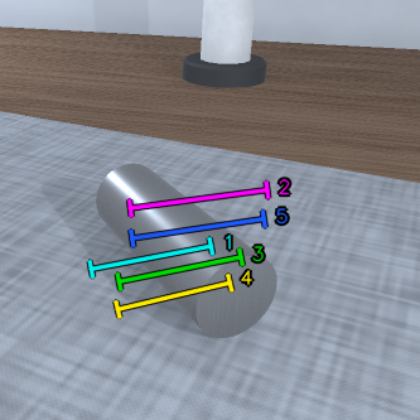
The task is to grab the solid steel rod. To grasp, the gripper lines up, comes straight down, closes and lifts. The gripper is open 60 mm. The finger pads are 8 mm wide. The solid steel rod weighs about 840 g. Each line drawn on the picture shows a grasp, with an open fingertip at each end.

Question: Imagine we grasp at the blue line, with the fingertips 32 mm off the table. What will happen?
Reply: It slips out of the fingers as they lift.
